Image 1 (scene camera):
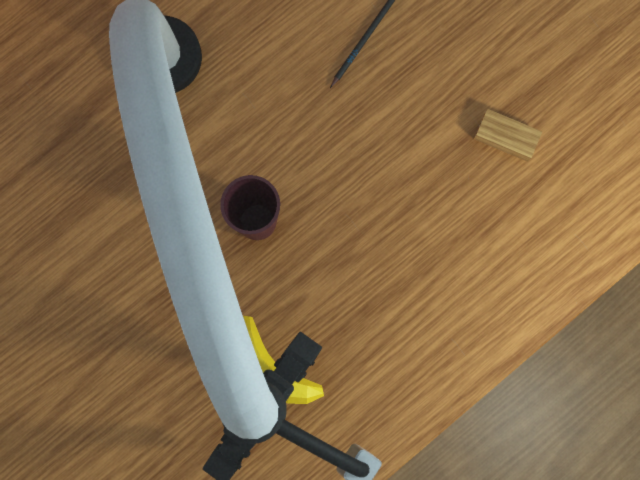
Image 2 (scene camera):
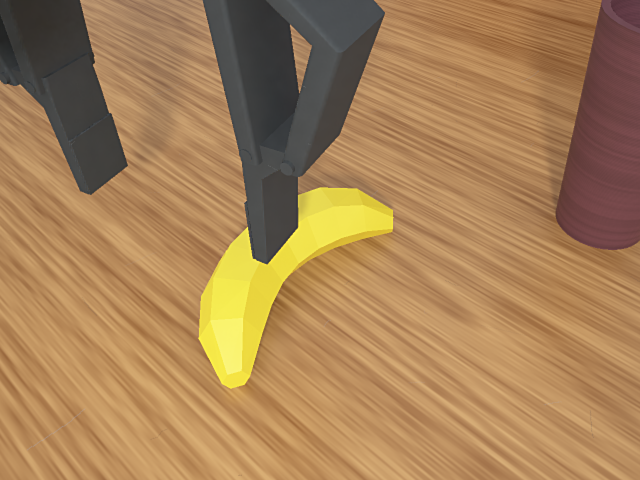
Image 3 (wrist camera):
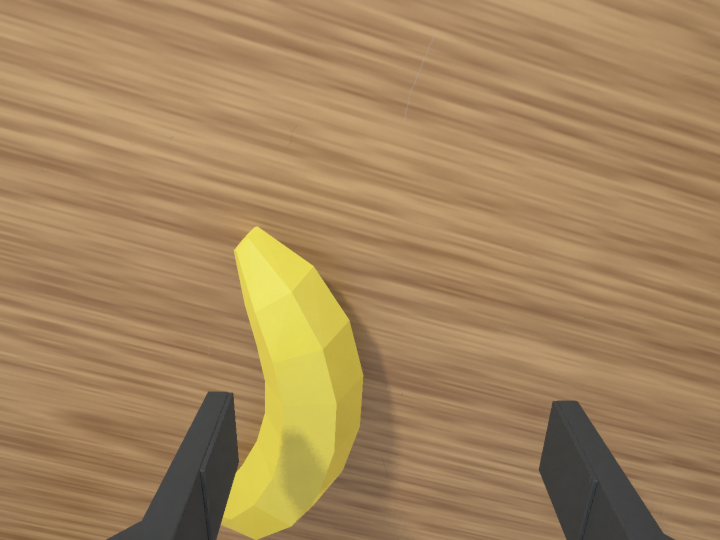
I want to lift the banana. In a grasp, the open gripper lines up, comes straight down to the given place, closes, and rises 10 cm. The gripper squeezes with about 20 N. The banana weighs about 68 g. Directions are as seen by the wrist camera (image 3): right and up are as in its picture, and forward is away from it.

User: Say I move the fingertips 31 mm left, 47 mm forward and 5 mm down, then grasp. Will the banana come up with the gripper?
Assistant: Yes.

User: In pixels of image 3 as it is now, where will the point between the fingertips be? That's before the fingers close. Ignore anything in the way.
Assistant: [297, 406]

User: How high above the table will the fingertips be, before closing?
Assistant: 8 mm

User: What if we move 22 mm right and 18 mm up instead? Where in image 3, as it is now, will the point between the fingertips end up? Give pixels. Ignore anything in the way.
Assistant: [470, 367]

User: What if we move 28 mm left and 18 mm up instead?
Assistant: [287, 366]

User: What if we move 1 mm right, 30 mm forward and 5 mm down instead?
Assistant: [389, 419]

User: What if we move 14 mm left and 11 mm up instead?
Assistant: [340, 390]

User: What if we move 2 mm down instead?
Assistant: [390, 438]

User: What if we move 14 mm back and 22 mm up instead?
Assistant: [394, 358]
